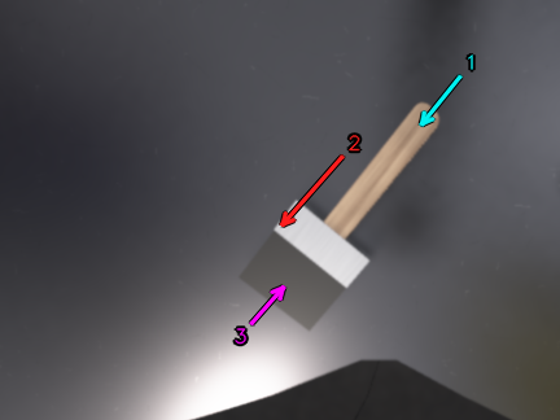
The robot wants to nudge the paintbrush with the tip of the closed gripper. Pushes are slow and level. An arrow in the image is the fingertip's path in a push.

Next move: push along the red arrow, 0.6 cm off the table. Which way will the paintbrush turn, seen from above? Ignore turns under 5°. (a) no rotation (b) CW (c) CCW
c
